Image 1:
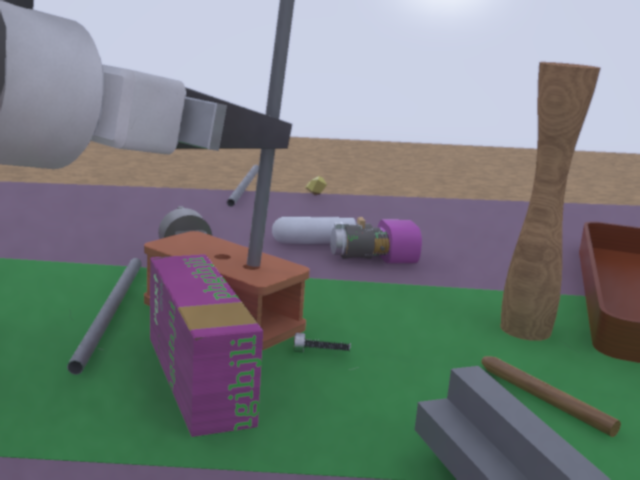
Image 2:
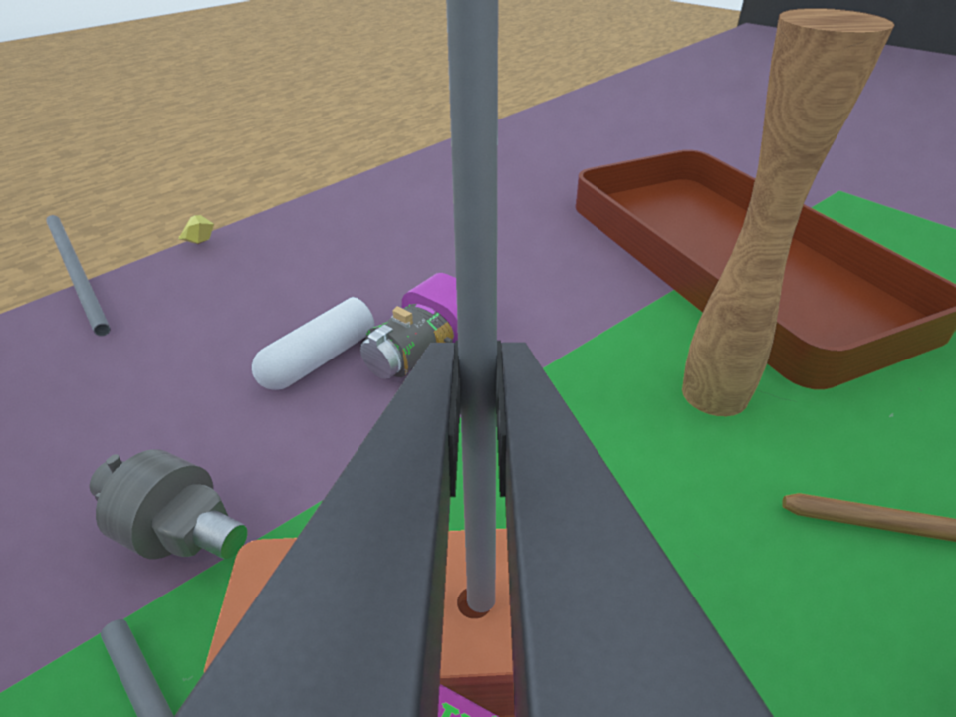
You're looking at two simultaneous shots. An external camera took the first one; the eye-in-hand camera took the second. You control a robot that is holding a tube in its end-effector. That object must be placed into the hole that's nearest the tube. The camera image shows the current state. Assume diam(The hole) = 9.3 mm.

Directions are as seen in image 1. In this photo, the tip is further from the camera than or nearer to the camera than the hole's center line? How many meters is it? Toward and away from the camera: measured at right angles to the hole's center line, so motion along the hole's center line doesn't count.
Nearer, 0.0015 m
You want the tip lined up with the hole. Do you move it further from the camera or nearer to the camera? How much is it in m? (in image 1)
Further, 0.0015 m
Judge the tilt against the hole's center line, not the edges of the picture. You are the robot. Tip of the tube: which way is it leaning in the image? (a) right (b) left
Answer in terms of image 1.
b
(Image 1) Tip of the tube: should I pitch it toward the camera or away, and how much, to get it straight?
Away, 5°
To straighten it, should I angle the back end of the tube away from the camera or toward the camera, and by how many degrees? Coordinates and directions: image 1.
Toward the camera, 5 degrees
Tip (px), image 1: (253, 264)
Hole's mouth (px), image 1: (251, 266)
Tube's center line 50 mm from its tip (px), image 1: (265, 170)
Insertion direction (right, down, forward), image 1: [-0.07, 0.95, 0.30]
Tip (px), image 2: (481, 599)
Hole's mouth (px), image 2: (474, 602)
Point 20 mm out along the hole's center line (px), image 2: (473, 559)
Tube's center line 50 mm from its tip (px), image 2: (479, 454)
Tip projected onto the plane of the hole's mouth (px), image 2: (481, 603)
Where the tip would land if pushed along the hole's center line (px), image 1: (253, 267)
